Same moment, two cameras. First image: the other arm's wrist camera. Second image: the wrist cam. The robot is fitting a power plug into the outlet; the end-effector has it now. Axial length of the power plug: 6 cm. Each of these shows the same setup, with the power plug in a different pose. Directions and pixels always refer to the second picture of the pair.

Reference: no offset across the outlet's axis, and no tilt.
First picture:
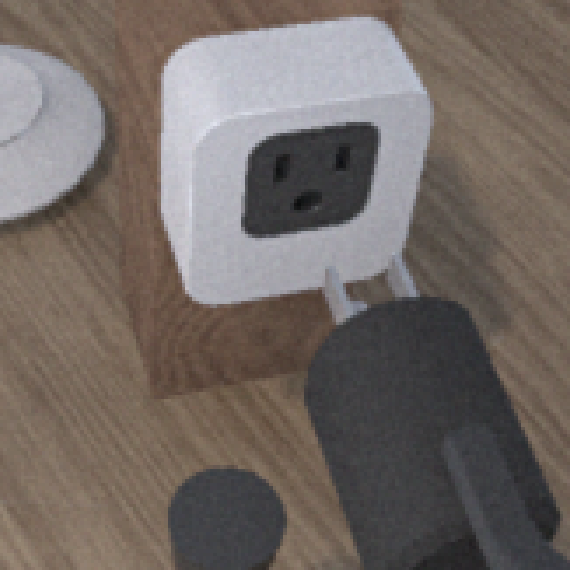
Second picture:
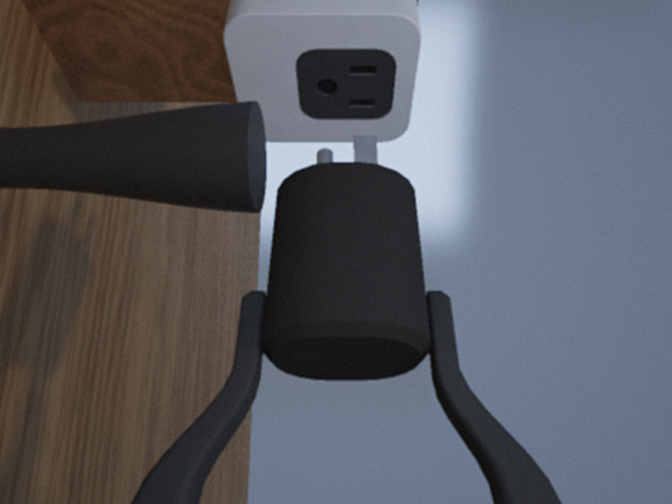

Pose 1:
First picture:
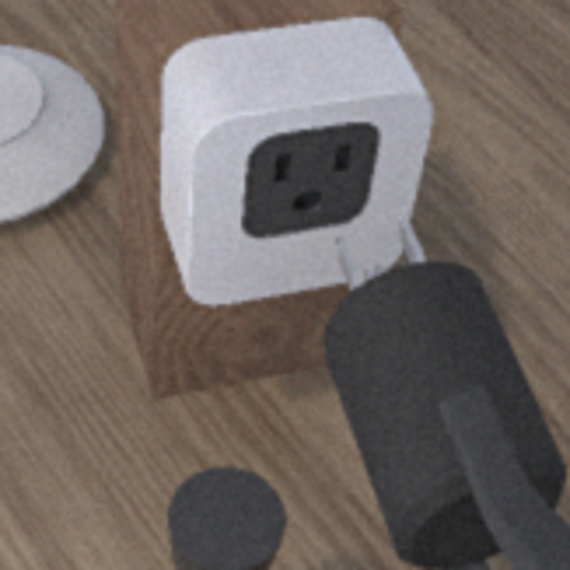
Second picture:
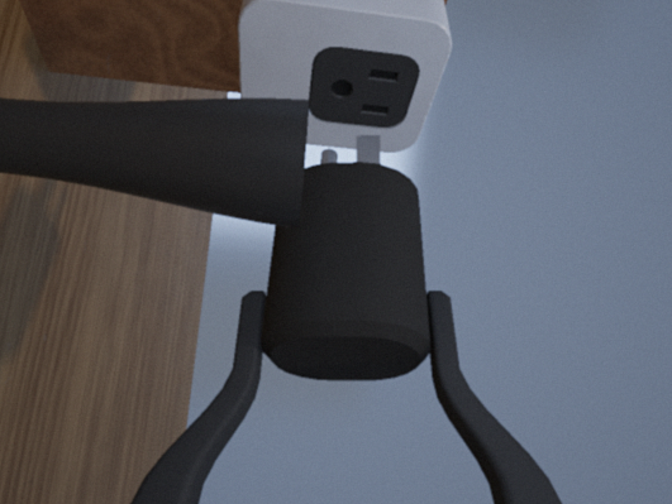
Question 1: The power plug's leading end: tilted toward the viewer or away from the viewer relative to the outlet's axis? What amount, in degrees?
0 degrees

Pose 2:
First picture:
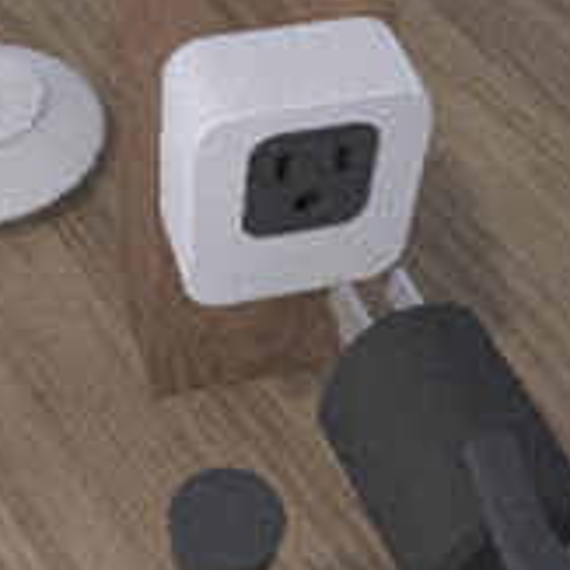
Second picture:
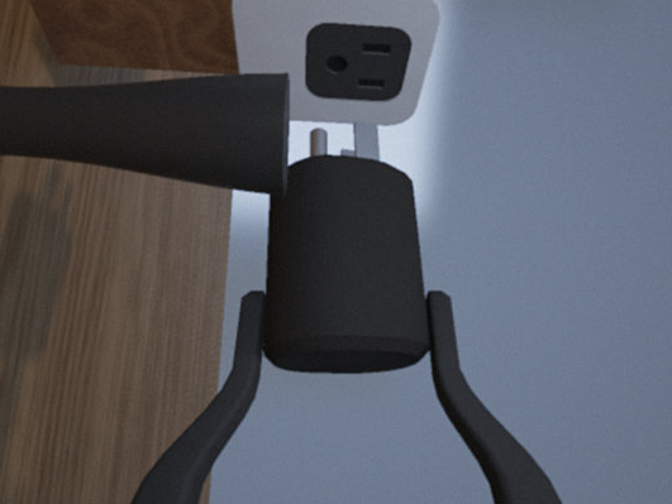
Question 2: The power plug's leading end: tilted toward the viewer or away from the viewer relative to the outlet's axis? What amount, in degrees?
toward, 7 degrees

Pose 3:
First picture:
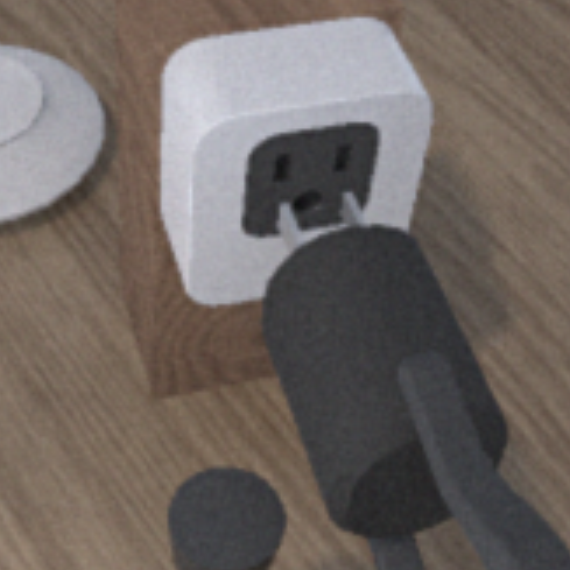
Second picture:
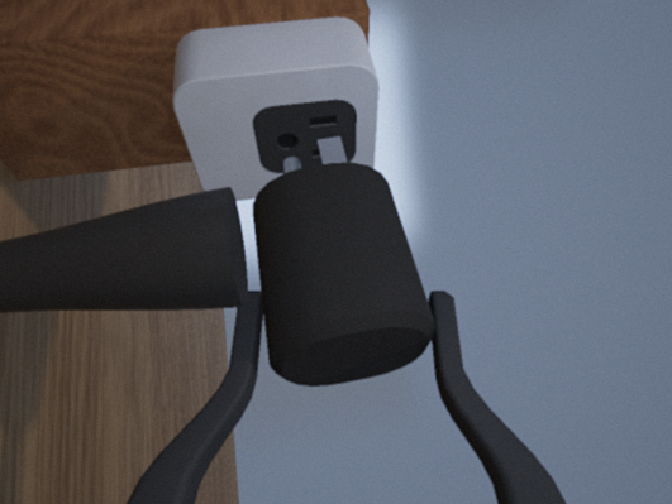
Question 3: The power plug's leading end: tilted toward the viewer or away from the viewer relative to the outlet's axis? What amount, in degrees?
0 degrees
